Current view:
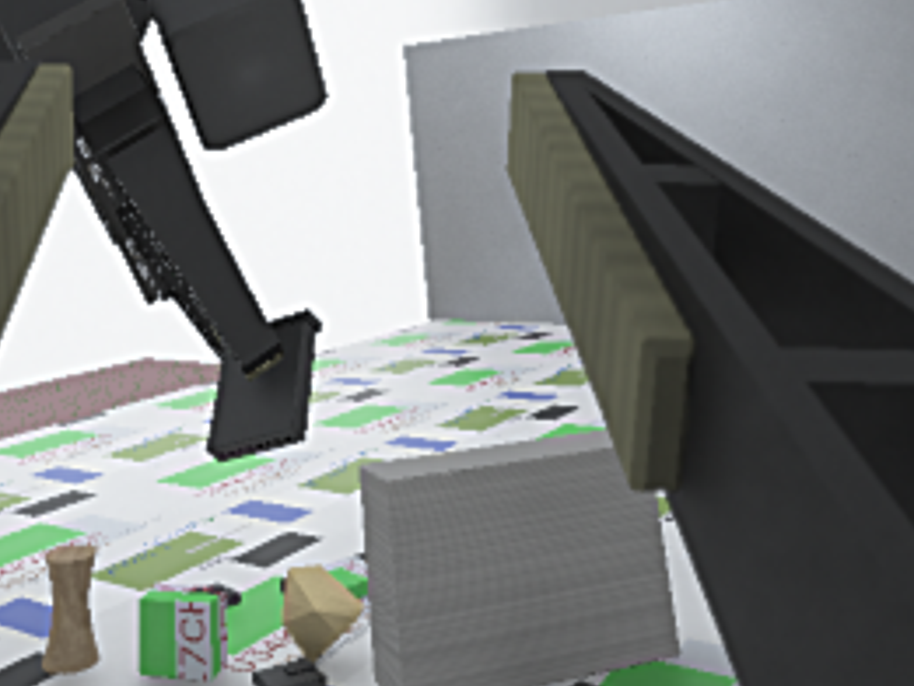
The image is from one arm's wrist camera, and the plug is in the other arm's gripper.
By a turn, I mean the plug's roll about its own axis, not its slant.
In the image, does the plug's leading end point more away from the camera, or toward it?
Toward
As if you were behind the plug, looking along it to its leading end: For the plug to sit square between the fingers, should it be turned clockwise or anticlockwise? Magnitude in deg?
Anticlockwise, 22.6 degrees
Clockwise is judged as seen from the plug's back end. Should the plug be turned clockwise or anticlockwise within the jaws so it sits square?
Anticlockwise
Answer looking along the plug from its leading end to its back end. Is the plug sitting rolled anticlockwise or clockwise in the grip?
Anticlockwise
